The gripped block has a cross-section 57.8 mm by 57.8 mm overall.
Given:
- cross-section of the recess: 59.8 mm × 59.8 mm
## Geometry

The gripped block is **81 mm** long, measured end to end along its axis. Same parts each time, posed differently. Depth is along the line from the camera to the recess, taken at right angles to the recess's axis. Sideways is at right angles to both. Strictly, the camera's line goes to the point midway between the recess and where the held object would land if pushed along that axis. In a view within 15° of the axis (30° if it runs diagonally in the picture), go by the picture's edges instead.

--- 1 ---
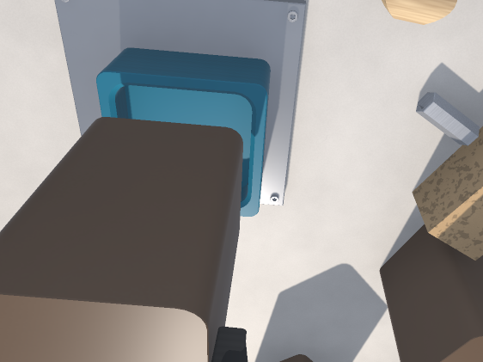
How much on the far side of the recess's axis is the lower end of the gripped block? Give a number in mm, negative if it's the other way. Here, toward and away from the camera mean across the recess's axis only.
0
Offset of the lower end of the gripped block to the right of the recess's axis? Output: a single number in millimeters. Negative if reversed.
0
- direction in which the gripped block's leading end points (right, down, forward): [0.04, -0.54, 0.84]
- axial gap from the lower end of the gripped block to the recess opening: 26 mm

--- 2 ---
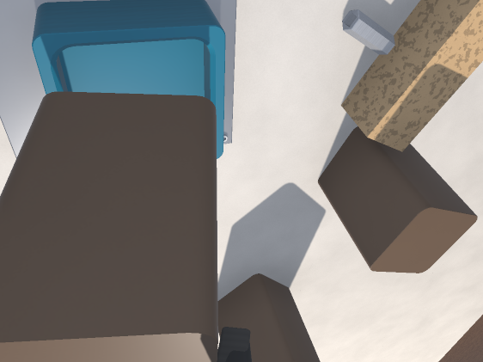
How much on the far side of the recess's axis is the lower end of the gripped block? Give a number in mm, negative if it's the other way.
0
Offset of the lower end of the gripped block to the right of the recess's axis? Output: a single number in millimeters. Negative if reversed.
-5
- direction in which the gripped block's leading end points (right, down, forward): [-0.10, -0.73, 0.68]
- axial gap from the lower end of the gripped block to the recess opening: 30 mm

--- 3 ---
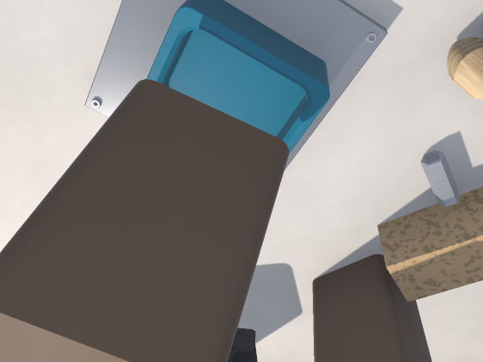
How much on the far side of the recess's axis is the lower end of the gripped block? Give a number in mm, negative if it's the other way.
+3
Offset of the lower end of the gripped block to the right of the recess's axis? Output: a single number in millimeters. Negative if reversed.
-3
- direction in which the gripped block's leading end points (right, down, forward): [0.23, -0.69, 0.69]
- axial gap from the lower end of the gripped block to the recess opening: 34 mm

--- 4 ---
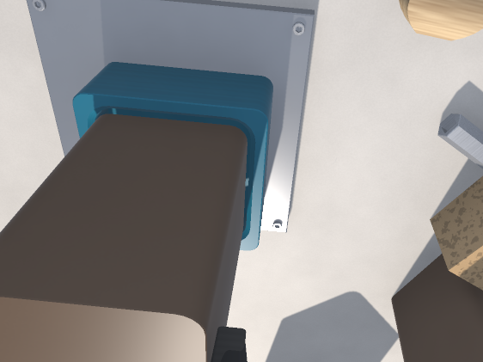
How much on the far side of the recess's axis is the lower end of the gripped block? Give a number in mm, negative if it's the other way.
0
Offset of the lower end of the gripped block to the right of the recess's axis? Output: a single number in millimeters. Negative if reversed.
0
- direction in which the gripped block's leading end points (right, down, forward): [0.06, -0.56, 0.83]
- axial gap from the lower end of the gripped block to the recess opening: 0 mm

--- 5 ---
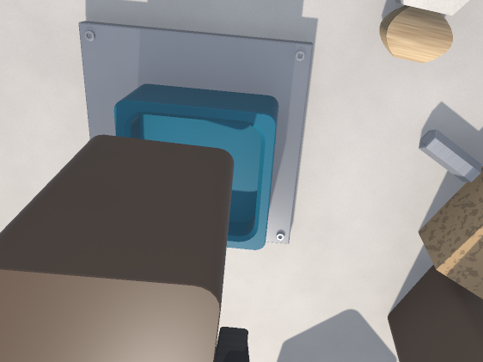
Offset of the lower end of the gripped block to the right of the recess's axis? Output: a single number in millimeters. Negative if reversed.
-8
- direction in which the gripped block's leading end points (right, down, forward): [-0.05, -0.41, 0.91]
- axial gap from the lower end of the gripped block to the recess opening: 24 mm

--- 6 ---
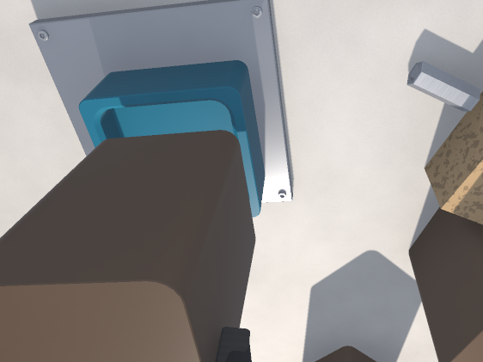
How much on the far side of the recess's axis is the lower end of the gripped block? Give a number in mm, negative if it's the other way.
-5
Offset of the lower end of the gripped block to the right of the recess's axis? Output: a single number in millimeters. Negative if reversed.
+7
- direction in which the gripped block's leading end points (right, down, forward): [0.08, -0.46, 0.89]
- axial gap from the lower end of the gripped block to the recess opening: 26 mm

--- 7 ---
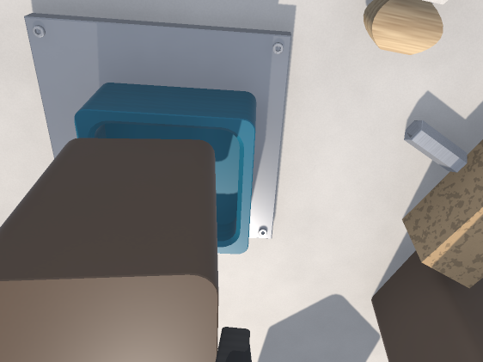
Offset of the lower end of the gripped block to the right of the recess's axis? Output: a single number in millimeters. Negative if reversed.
-8
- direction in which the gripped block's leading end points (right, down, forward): [-0.14, -0.42, 0.90]
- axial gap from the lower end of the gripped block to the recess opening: 10 mm

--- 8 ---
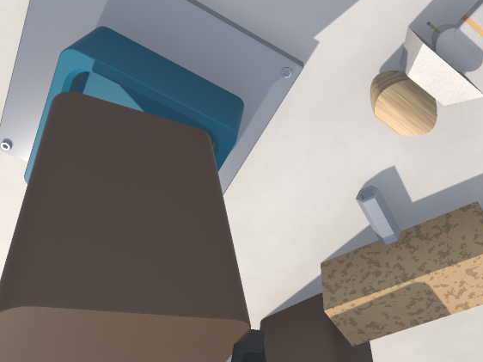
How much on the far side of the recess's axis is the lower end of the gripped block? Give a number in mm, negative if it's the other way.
-3
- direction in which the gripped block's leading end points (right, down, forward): [-0.24, -0.63, 0.74]
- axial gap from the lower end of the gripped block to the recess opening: 12 mm
